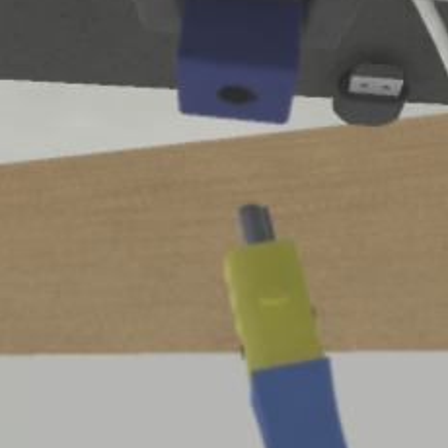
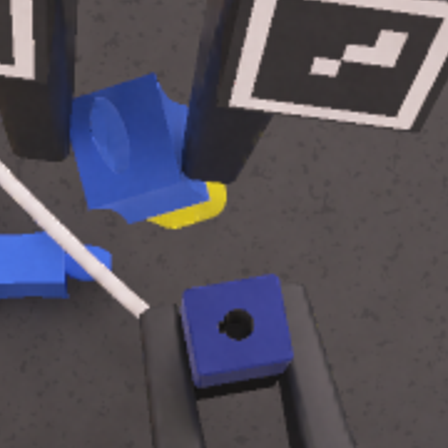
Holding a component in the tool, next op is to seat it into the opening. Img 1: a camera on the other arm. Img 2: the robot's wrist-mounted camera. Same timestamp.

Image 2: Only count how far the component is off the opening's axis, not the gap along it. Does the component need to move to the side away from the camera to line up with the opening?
No

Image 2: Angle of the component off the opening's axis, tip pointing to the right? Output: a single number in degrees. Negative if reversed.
9

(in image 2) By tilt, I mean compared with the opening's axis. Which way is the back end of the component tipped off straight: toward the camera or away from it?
The back end is tipped toward the camera.

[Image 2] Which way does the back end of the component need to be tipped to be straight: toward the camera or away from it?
The back end needs to be tipped away from the camera.

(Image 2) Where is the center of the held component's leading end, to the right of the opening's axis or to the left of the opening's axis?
left

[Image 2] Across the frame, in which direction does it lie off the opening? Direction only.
left
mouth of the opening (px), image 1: (235, 95)
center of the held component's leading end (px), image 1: (249, 211)
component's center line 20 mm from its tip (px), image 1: (276, 327)
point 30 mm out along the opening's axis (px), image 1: (216, 310)
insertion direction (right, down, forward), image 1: [0.07, -0.97, 0.24]
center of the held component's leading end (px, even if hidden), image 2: (195, 189)
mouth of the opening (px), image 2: (238, 324)
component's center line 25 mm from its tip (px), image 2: (162, 169)
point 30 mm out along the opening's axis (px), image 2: (258, 271)
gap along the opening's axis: 8 mm
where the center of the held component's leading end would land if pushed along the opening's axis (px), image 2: (192, 207)
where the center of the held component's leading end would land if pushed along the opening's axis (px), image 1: (253, 163)

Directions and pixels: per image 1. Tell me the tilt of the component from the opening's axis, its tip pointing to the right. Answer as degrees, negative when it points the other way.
-15

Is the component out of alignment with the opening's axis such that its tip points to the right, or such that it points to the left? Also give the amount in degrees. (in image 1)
15° left

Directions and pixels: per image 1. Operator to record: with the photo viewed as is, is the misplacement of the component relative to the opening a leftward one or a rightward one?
Rightward
